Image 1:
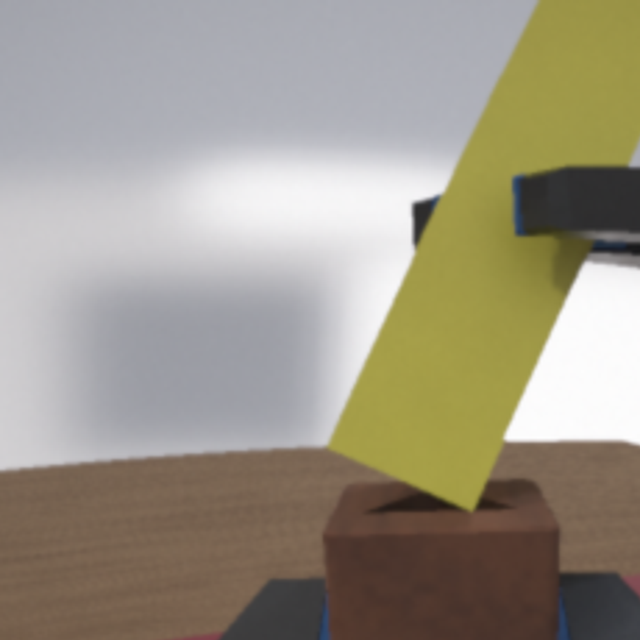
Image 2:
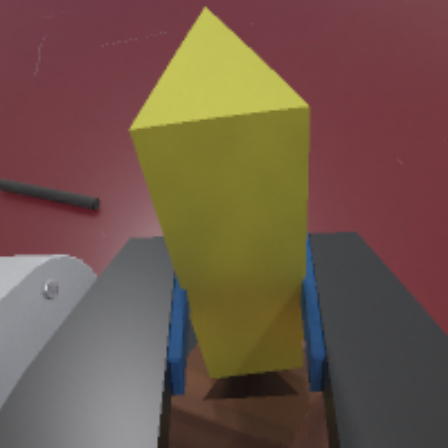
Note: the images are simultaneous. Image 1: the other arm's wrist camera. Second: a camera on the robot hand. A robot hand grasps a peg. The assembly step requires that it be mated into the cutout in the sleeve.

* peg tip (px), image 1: (398, 478)
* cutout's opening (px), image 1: (440, 501)
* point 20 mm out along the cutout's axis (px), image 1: (436, 329)
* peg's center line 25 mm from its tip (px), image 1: (486, 283)
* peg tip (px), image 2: (253, 348)
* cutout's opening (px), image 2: (249, 377)
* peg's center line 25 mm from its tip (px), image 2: (245, 296)
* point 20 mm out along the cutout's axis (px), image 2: (246, 295)
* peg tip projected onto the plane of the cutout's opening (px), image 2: (253, 359)
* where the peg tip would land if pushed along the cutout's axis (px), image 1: (399, 505)

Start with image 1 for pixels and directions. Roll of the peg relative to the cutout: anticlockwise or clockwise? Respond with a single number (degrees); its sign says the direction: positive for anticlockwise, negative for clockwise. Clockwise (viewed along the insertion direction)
2

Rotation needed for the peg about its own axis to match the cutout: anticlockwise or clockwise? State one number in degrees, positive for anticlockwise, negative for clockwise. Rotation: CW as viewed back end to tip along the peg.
-2

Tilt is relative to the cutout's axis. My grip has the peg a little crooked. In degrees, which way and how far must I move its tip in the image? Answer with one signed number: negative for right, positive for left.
-26°

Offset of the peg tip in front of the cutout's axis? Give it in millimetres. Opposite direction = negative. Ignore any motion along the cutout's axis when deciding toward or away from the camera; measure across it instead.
1.3

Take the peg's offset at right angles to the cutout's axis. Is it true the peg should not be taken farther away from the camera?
No

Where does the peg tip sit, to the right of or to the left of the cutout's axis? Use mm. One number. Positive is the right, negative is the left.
-4.8

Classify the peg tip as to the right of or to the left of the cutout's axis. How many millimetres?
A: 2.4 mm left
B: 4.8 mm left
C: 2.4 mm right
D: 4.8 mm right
B

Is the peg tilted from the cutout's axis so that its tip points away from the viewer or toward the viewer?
toward

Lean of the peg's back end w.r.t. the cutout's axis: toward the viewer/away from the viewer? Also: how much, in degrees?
11° away

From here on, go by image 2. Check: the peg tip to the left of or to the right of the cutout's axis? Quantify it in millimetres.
0.9 mm right
